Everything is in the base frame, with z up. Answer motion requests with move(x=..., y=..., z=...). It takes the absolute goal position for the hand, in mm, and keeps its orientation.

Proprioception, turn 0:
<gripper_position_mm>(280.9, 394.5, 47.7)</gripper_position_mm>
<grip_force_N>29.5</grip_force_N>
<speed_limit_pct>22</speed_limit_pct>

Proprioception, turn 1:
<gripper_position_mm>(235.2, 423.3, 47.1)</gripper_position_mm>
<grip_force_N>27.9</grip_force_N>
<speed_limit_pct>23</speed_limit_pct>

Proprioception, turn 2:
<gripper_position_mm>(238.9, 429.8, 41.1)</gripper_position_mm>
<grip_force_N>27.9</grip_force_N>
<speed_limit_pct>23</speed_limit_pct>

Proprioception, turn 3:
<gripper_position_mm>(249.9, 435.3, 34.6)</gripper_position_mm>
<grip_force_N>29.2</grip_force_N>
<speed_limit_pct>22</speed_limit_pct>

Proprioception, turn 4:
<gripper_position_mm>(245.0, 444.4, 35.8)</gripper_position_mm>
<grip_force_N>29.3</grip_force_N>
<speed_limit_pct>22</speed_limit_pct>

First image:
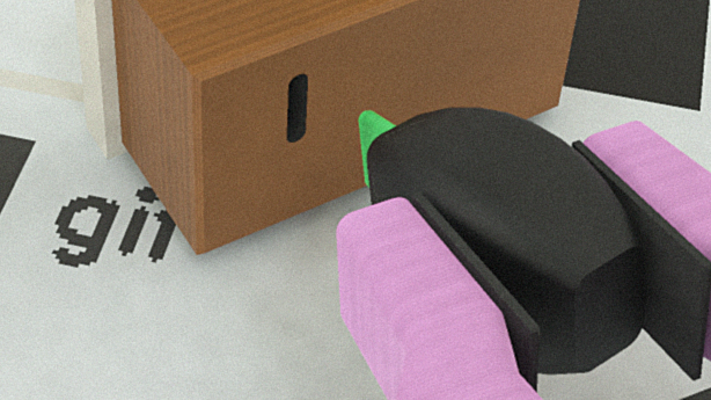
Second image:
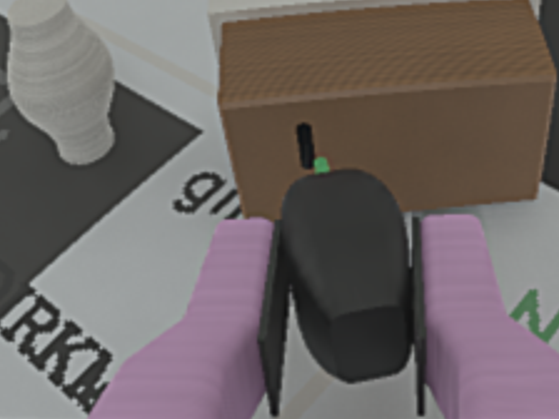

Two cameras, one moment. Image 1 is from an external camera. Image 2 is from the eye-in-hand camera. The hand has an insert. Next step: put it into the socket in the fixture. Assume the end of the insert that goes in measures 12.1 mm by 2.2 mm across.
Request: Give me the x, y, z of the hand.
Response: (245.0, 444.4, 35.8)
